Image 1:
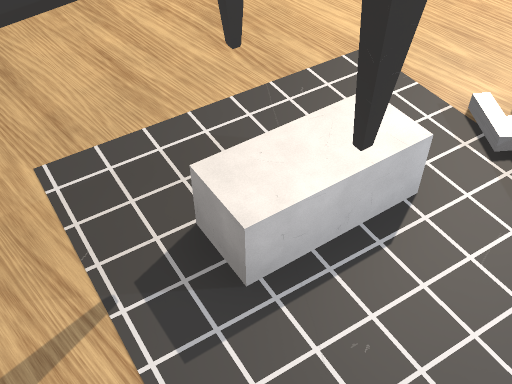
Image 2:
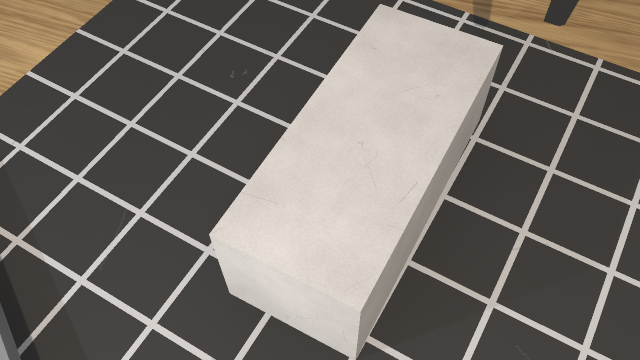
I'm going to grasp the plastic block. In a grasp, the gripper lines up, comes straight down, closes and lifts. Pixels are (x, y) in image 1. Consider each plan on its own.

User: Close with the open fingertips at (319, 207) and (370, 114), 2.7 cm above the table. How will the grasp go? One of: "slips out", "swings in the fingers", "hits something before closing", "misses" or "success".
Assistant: hits something before closing

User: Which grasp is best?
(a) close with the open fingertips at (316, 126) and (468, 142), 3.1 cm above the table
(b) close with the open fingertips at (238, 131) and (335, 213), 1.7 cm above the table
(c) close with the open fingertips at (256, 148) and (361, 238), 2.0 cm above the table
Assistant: (c)

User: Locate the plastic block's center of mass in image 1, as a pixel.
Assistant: (312, 180)
